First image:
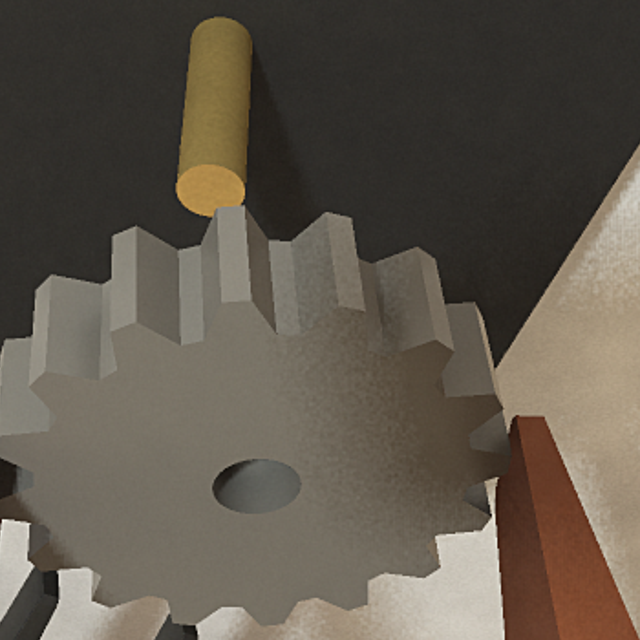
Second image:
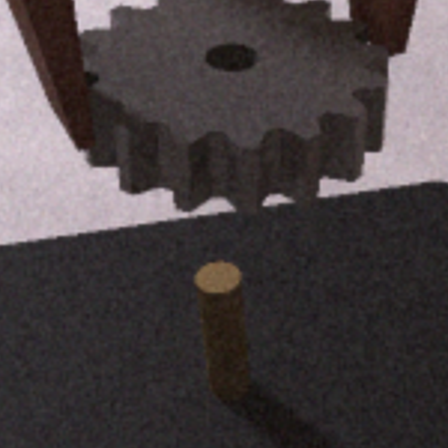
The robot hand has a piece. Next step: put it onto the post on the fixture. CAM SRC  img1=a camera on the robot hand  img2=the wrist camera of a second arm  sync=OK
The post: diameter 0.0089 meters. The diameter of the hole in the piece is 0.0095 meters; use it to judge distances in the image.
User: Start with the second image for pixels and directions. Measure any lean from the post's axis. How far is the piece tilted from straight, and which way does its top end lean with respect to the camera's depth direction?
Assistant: 3 degrees, top end away from the camera

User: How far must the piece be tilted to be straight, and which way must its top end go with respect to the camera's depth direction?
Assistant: 3 degrees, top end toward the camera

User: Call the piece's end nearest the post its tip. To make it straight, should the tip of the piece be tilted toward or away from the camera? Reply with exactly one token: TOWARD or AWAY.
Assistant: AWAY

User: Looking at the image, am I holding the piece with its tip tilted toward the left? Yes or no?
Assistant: Yes

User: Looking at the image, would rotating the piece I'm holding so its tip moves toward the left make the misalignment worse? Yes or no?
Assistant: Yes

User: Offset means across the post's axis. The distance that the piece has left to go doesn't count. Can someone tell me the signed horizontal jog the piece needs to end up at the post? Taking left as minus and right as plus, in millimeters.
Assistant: -5.6 mm

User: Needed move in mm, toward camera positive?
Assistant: 3.0 mm

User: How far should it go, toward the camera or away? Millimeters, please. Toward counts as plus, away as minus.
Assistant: +3.0 mm

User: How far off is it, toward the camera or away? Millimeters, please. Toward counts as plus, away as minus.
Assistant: -3.0 mm
